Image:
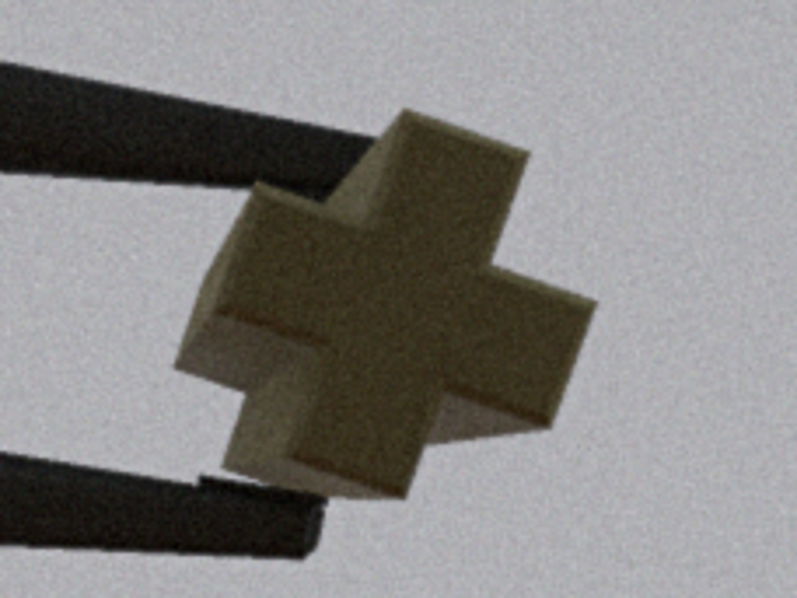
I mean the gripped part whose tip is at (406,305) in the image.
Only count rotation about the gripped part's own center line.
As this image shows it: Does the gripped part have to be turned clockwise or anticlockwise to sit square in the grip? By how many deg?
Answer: Anticlockwise, 8.8 degrees

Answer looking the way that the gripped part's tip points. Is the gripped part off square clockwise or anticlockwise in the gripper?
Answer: Anticlockwise

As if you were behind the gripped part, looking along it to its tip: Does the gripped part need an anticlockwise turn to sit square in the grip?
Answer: No

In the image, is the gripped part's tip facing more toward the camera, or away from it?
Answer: Toward

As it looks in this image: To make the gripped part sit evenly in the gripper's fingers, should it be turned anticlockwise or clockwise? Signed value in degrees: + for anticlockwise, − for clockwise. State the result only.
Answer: +8.8
